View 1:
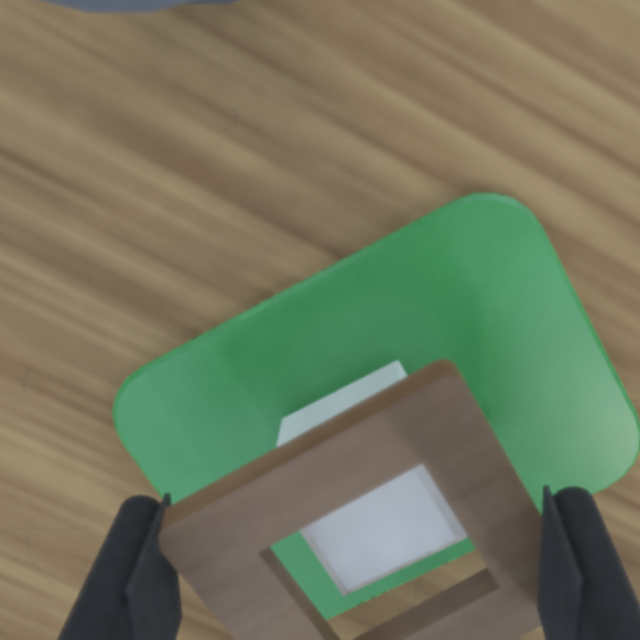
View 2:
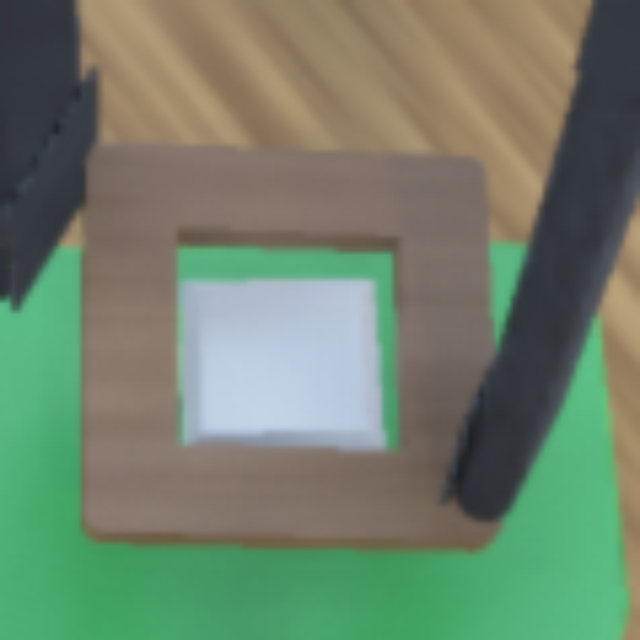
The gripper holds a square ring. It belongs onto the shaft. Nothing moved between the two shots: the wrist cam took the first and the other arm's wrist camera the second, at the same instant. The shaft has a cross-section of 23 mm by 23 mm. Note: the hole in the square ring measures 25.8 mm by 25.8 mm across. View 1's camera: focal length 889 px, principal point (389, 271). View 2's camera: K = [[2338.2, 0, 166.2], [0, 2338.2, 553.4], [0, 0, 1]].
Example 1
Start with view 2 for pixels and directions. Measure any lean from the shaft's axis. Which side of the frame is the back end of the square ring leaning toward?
Right

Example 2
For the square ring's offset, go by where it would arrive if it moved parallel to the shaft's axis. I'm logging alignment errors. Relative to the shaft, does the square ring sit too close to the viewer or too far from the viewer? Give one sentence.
It sits too close to the viewer.

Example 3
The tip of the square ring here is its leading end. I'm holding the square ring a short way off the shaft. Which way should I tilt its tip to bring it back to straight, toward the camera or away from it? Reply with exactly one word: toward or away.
toward

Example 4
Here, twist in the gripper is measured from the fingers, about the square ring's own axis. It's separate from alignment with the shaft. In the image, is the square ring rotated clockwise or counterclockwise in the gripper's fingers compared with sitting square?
counterclockwise

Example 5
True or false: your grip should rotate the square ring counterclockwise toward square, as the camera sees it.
False

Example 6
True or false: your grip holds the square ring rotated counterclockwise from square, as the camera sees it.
True
